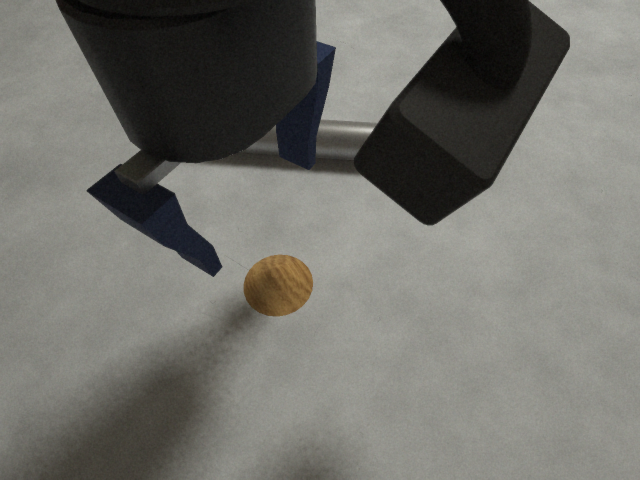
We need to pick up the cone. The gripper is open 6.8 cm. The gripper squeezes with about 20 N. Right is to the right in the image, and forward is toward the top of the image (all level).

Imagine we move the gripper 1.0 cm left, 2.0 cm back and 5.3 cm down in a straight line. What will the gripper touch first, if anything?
Nothing
